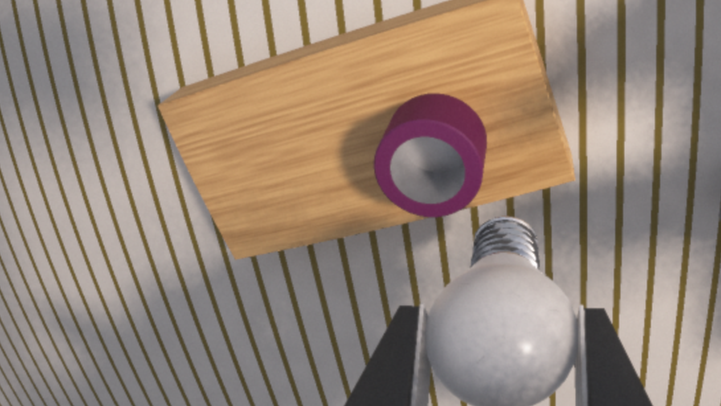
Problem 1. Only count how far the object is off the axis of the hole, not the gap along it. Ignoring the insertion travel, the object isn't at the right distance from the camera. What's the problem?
It's too far from the camera.

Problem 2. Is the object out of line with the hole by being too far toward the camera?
No

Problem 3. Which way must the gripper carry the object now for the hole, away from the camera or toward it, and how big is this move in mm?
Toward the camera, 13.8 mm.

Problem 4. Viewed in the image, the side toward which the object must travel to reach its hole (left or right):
Left
